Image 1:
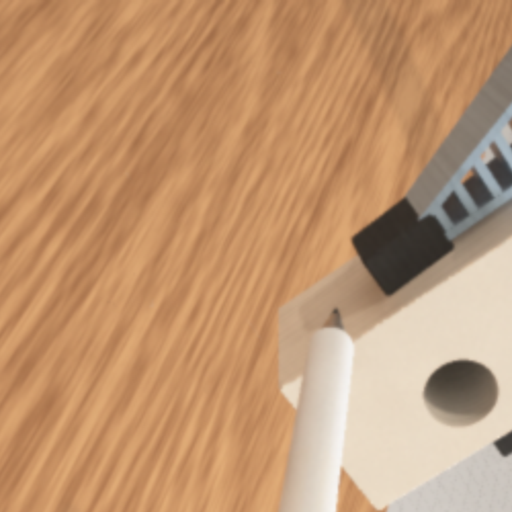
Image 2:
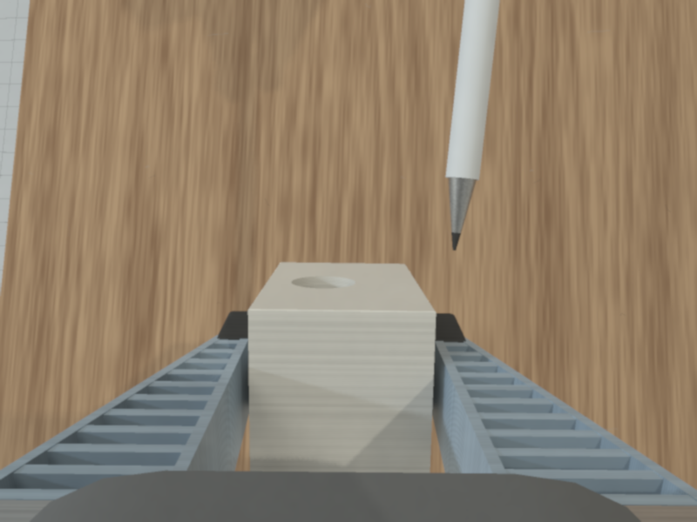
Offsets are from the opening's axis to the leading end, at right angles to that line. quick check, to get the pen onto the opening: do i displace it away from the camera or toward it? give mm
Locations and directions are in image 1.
away from the camera, 23.2 mm
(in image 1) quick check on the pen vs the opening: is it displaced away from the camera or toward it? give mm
toward the camera, 23.2 mm
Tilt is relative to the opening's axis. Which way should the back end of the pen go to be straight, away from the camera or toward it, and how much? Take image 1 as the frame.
Away from the camera, 3 degrees.
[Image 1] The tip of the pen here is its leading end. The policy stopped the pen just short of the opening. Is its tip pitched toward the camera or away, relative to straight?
Its tip is pitched away from the camera.
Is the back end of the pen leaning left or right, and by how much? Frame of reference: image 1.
Left, 5°
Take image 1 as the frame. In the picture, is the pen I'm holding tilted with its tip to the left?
No
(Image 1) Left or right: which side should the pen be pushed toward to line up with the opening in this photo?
right
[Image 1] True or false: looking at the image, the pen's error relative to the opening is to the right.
False
